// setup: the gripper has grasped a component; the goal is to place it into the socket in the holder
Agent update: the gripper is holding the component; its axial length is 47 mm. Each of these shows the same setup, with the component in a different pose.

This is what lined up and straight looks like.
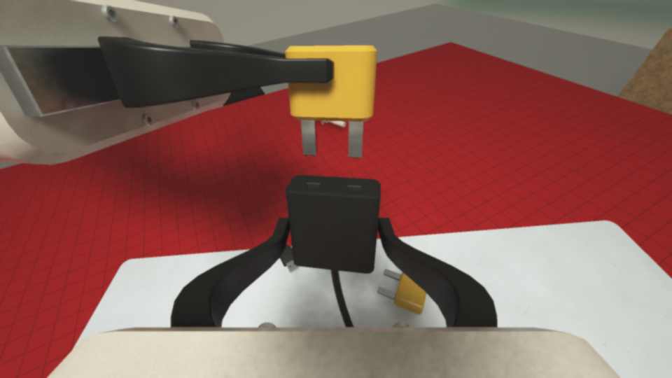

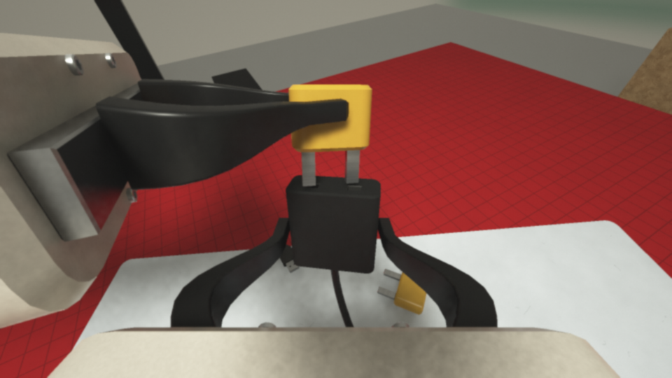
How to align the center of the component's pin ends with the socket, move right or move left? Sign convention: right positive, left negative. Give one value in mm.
1.3
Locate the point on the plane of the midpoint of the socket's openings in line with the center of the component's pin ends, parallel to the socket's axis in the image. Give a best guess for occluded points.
[330, 188]
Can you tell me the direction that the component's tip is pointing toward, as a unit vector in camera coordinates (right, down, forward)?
[0.00, 0.93, 0.36]

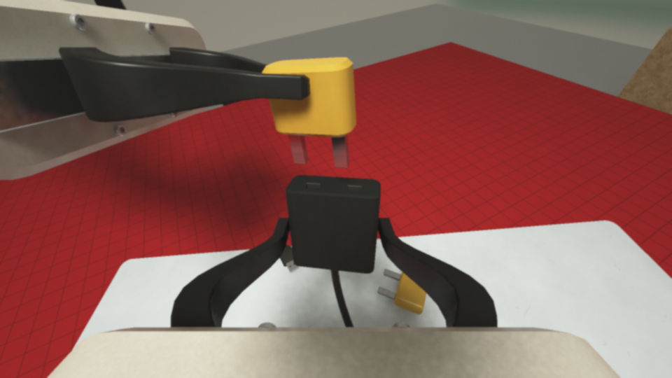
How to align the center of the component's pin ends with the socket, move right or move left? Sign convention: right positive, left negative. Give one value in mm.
5.6
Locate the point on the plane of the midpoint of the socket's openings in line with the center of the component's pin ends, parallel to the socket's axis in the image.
[322, 185]
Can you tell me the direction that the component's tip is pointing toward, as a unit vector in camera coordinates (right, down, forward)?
[0.10, 0.81, 0.58]

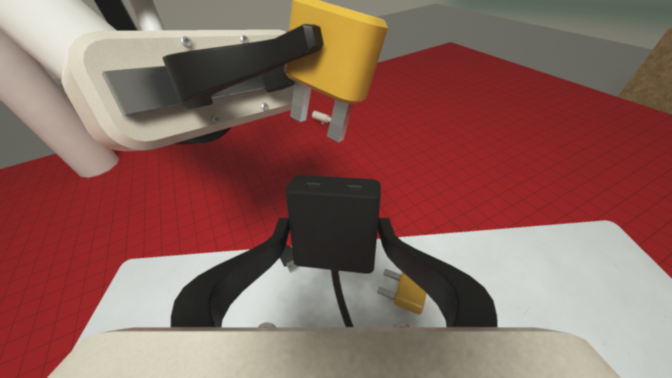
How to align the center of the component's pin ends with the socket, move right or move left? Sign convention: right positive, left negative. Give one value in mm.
7.7
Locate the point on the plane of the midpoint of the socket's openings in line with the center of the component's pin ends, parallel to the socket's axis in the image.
[318, 188]
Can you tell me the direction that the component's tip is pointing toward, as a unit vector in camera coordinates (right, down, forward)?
[-0.23, 0.79, 0.57]

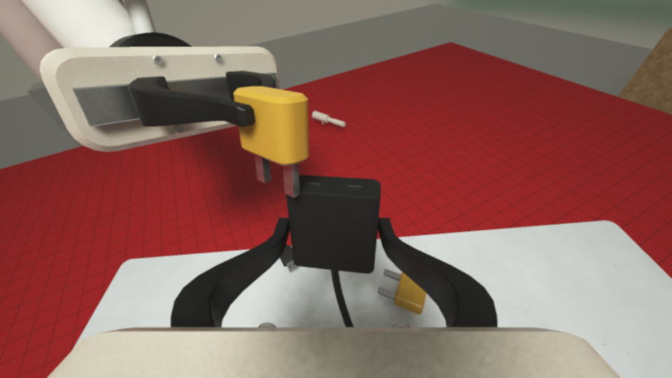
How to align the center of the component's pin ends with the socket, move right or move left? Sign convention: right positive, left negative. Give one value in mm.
28.3
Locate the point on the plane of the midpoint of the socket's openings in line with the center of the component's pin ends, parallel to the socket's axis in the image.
[277, 188]
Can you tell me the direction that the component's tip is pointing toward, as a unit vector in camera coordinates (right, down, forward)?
[-0.03, 0.88, 0.48]
